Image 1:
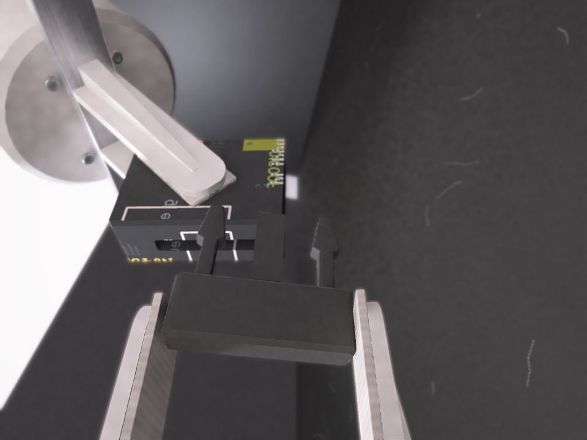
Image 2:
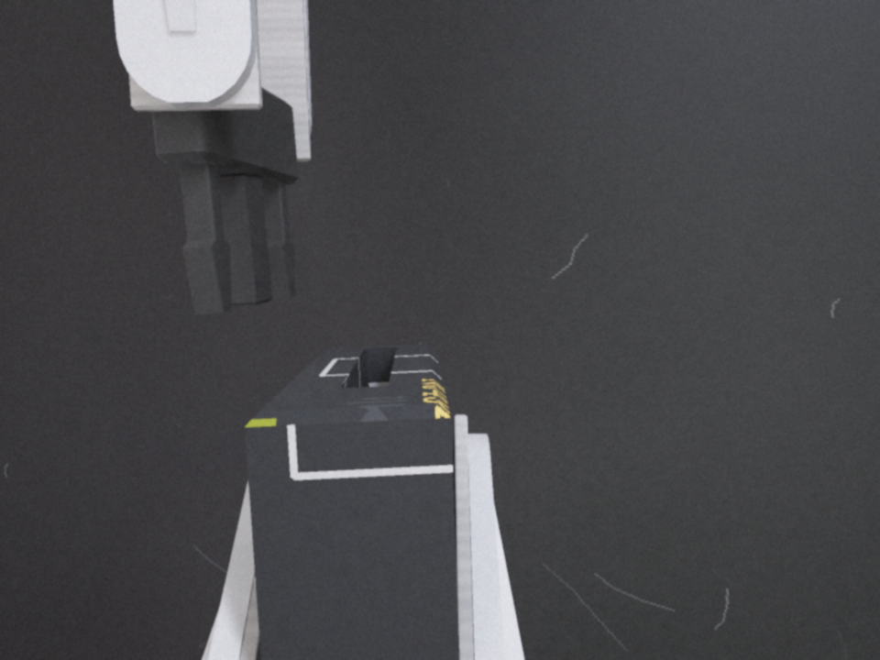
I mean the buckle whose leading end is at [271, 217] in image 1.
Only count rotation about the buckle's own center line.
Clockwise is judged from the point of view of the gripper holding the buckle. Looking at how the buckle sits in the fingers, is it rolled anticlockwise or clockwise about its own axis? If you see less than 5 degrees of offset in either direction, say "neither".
Clockwise
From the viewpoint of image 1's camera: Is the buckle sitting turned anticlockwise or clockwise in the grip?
Clockwise
